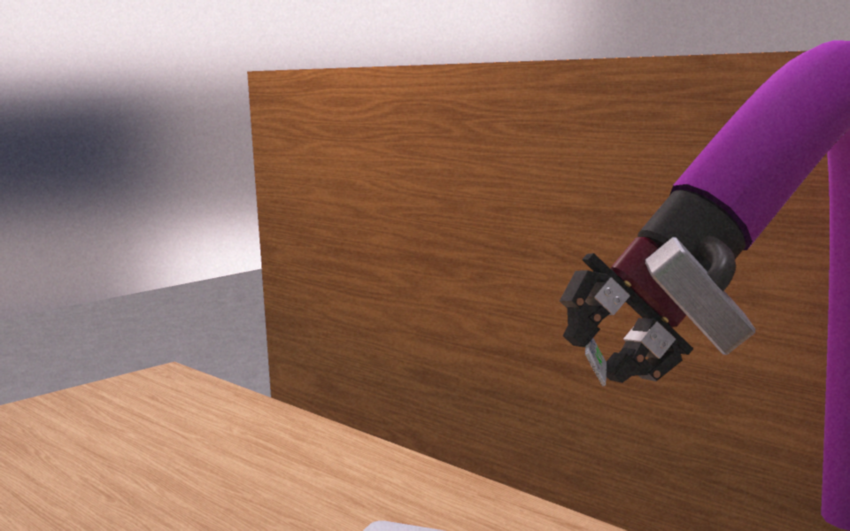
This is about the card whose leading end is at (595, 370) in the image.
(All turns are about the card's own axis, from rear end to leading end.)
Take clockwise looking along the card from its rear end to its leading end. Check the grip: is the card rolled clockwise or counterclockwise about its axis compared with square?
Counterclockwise
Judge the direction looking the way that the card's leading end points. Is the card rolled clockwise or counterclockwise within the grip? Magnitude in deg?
Counterclockwise, 18°
